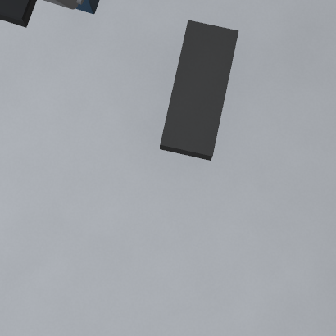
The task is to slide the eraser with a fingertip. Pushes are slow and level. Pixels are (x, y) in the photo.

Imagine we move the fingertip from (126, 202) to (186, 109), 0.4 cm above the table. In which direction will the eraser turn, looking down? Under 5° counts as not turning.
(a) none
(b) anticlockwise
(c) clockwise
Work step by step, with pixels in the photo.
In the photo, it goes mostly up.
The center of mass is at (199, 90).
The push's line passes through the center of mass.
Pushing up, through the center of mass, slides it with almost no turn.
Answer: a
